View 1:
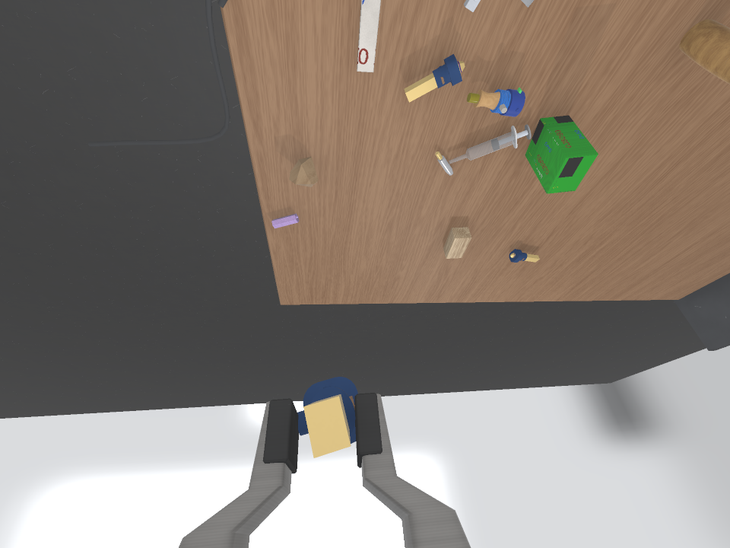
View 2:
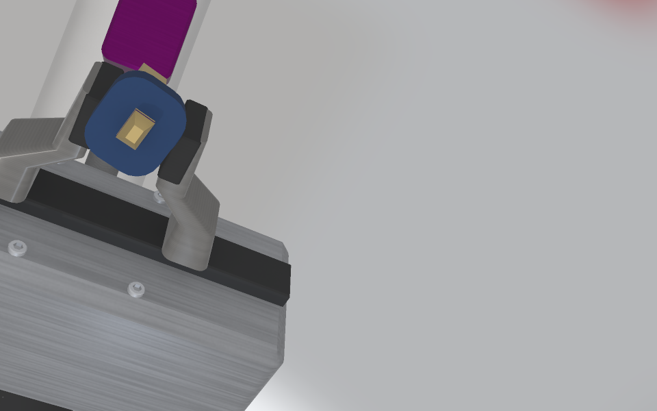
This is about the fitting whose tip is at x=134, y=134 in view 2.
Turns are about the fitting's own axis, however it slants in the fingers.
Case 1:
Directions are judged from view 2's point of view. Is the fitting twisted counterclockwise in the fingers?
no
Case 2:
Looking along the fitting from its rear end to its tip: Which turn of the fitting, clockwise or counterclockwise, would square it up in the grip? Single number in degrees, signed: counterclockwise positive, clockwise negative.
-12
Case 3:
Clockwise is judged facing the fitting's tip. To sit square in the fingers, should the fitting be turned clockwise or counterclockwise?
counterclockwise
